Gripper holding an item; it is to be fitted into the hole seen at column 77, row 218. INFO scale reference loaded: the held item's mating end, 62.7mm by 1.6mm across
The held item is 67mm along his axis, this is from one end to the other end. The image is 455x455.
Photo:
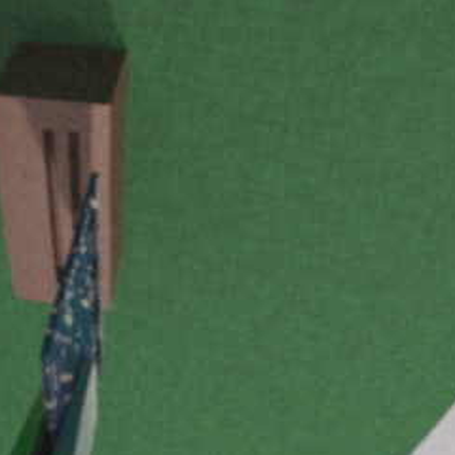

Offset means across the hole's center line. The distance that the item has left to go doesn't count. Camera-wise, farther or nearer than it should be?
Nearer
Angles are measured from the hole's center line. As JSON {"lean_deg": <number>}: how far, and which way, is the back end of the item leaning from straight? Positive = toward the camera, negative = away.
{"lean_deg": 12}
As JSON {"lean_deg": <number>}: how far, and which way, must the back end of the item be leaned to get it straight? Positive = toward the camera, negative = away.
{"lean_deg": -12}
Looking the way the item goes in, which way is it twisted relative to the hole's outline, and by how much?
Counterclockwise, 2°
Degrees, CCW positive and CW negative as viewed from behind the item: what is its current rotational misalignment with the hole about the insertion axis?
2°
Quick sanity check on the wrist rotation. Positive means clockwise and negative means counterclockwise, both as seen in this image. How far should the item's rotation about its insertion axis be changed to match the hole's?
2°
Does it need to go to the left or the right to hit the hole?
left
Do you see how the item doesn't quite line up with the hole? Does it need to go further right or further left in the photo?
It needs to go further left.
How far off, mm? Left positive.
-9.8 mm
